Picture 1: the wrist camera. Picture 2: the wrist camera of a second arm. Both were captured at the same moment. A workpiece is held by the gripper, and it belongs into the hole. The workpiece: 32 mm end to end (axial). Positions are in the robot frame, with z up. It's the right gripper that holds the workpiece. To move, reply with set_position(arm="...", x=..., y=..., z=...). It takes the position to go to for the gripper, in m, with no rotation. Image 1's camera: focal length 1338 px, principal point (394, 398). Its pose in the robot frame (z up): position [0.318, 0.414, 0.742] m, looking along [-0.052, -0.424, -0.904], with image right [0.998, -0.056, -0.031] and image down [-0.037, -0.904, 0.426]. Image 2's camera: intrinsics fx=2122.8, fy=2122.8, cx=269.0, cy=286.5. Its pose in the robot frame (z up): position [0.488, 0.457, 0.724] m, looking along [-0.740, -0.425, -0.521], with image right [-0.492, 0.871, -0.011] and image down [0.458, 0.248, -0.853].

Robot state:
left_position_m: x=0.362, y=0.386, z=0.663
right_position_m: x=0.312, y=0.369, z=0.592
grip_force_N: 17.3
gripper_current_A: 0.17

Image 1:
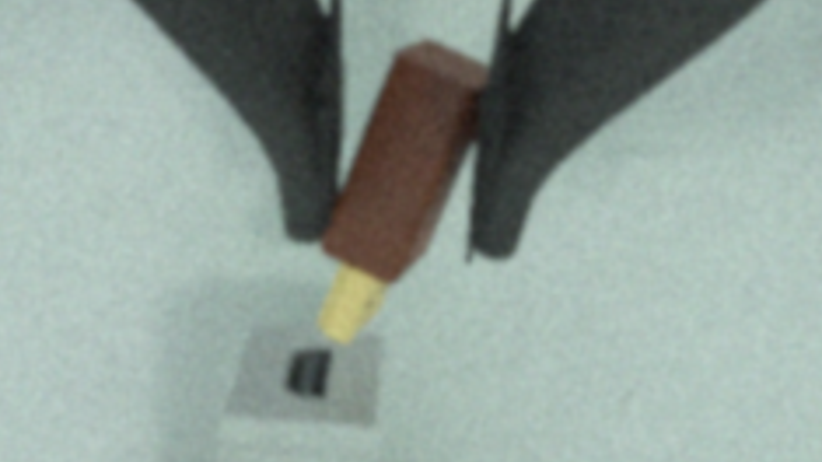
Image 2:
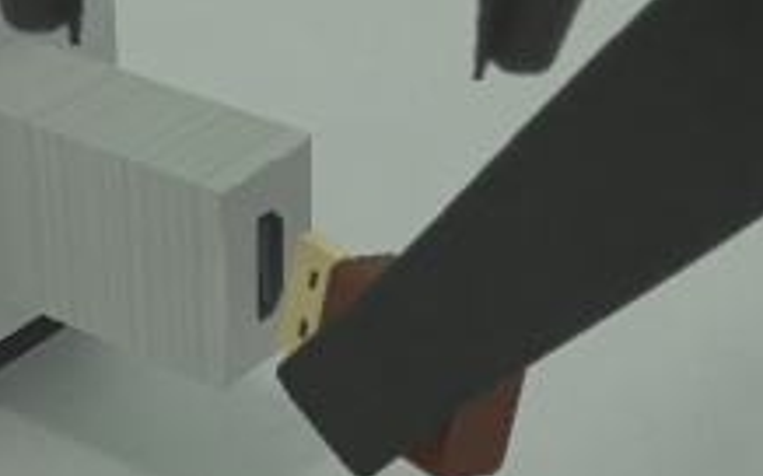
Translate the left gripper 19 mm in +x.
set_position(arm="left", x=0.381, y=0.386, z=0.663)
